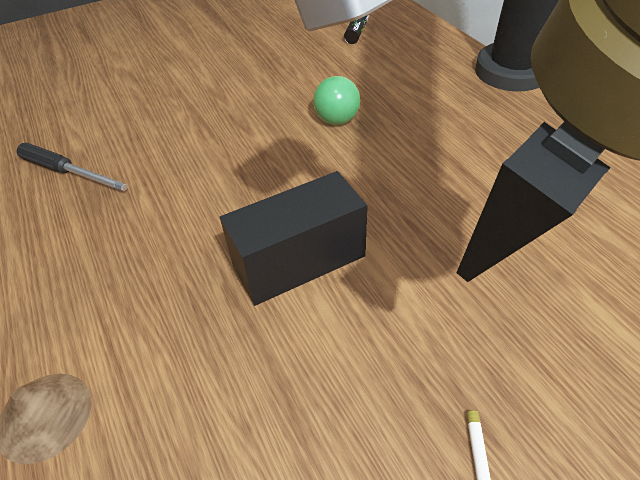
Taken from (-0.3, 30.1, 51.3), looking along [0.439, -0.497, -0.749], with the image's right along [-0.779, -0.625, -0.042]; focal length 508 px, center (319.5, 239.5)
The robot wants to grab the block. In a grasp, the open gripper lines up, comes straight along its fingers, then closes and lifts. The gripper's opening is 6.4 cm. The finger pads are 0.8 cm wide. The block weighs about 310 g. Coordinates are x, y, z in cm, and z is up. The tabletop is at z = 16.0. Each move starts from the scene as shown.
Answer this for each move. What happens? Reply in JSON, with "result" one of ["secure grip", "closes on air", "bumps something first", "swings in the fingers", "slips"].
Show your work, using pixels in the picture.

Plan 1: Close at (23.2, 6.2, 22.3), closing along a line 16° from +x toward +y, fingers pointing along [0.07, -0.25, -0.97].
Open fingertips: (261, 164) and (328, 181)
Their height above the table: 6.3 cm
Way in: a finger hits the block at (330, 184).
Answer: {"result": "bumps something first"}

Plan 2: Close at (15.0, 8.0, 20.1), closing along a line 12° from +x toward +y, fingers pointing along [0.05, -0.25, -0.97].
Open fingertips: (323, 233) and (396, 258)
Their height above the table: 4.1 cm
Way in: a finger hits the block at (313, 221).
Answer: {"result": "bumps something first"}

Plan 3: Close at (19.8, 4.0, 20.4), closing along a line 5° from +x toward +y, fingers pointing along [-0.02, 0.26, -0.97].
Open fingertips: (311, 178) and (372, 204)
Their height above the table: 4.4 cm
Way in: clear.
The fingers overlap it by 1.9 cm from their tips.
They meet a corner or a slope.
That's too steep for friction to hold.
Answer: {"result": "slips"}

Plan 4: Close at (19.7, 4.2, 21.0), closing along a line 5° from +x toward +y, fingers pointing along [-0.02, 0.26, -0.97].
Open fingertips: (311, 175) and (373, 201)
Their height above the table: 5.0 cm
Way in: clear.
The fingers overlap it by 1.4 cm from their tips.
They meet a corner or a slope.
That's too steep for friction to hold.
Answer: {"result": "slips"}
